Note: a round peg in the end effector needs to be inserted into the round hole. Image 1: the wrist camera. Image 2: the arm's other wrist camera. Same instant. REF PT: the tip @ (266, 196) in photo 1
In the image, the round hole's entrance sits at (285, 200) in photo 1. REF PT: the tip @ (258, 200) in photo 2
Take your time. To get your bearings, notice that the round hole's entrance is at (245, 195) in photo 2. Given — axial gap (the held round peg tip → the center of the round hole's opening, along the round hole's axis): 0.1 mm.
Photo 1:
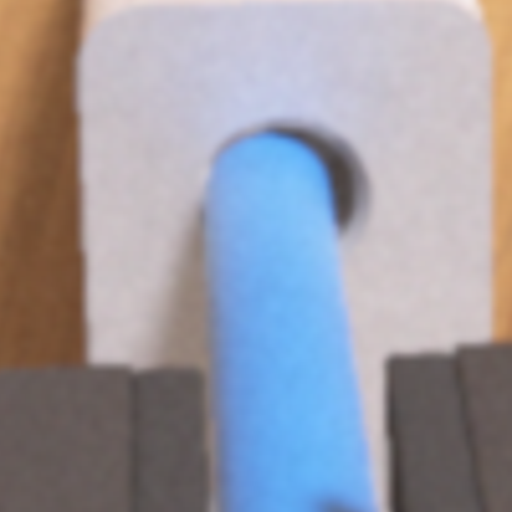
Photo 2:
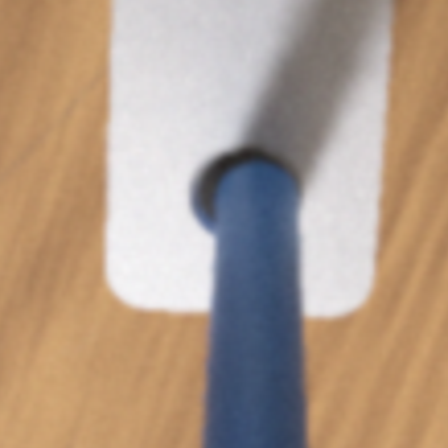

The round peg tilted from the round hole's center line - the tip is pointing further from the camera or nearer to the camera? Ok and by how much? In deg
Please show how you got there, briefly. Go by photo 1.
If it were straight, the round peg would be seen about 17° from end-on
It's seen about 17° from end-on
Its tail end leans 17 - 17 = 0°
Answer: 0 deg
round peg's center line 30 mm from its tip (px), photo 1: (287, 427)
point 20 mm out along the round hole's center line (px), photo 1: (301, 344)
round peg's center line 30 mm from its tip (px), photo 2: (255, 432)
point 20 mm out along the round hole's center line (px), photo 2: (241, 336)
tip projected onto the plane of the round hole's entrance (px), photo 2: (258, 199)
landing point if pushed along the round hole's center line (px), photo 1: (265, 195)
